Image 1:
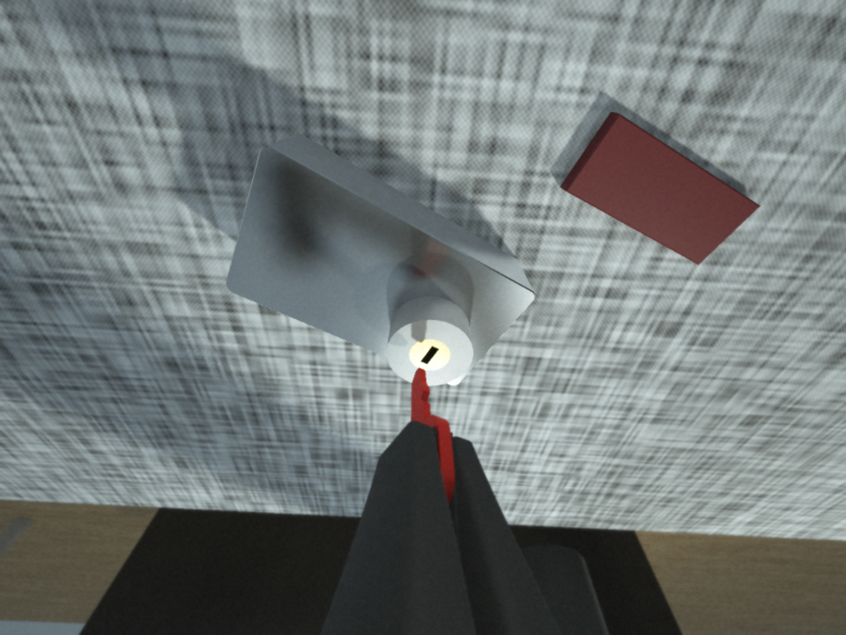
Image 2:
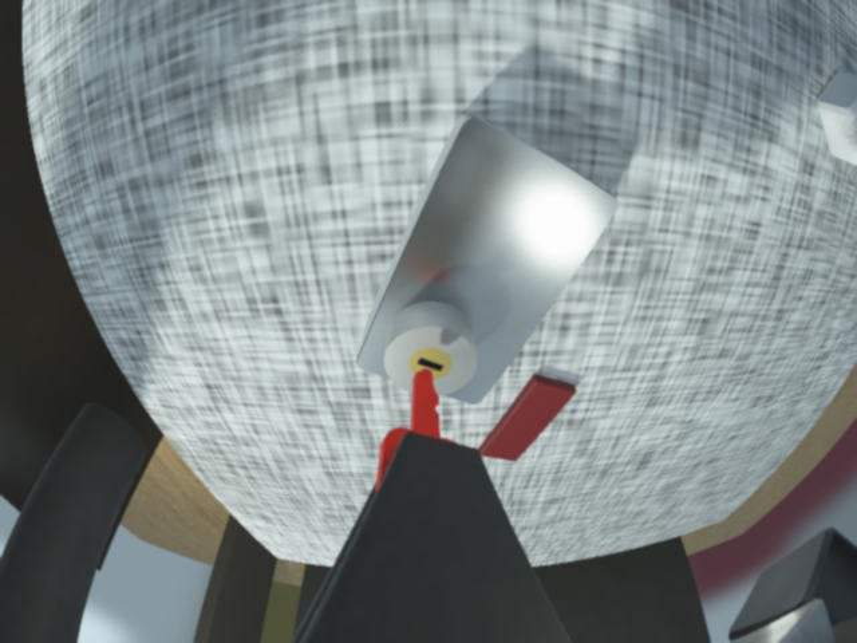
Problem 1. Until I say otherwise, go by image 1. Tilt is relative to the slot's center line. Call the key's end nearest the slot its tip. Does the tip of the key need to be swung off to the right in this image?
Yes.
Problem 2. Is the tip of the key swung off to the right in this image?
No.
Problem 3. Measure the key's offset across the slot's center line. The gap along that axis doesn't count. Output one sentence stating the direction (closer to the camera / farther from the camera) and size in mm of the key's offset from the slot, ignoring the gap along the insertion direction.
The key is 0.8 mm farther from the camera.
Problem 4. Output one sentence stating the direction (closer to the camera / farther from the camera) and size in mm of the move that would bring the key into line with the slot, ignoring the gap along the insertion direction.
Move it 0.8 mm closer to the camera.
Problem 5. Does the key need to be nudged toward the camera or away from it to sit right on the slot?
Toward it
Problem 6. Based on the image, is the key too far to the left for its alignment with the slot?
Yes
